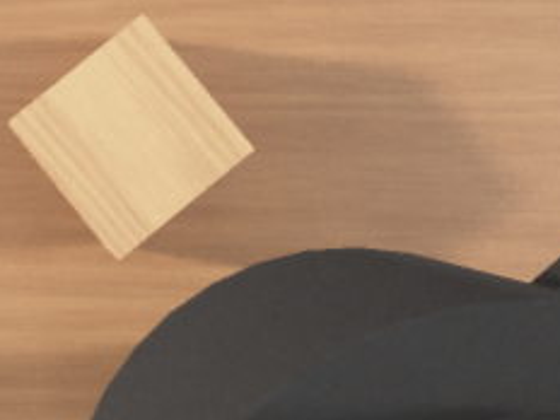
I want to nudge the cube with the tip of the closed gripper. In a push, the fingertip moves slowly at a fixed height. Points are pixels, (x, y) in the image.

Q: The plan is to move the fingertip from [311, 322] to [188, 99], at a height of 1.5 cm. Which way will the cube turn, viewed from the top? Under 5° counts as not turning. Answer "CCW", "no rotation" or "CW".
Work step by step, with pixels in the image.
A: In the image, it goes mostly up.
The center of mass is at [121, 137].
The push's line passes right of the center of mass.
Pushing up, right of the center of mass, turns it counterclockwise.
Answer: CCW
